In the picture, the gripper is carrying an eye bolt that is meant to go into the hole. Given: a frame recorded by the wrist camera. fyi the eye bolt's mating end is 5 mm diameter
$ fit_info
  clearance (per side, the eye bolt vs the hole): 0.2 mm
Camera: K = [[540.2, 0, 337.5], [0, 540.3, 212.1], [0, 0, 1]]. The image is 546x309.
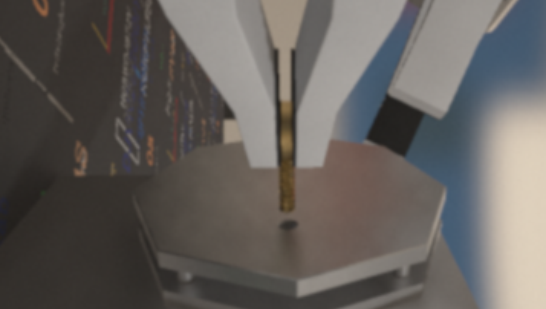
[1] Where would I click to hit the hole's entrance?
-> x=287, y=224

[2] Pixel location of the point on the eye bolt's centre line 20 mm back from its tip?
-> x=286, y=148

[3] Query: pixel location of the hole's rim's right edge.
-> x=296, y=224

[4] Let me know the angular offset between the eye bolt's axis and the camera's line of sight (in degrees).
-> 62

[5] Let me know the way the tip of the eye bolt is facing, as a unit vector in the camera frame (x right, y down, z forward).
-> [-0.03, 0.88, 0.48]

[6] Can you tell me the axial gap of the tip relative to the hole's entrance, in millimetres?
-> 3.7

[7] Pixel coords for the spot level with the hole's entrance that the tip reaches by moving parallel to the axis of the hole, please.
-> x=287, y=220

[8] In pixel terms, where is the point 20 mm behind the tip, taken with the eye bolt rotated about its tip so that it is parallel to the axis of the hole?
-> x=286, y=148

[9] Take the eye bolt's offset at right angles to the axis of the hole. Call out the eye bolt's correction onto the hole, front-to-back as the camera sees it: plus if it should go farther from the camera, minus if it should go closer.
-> -2.8 mm

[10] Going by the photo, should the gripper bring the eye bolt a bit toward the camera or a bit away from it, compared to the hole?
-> A bit toward the camera, 2.8 mm.
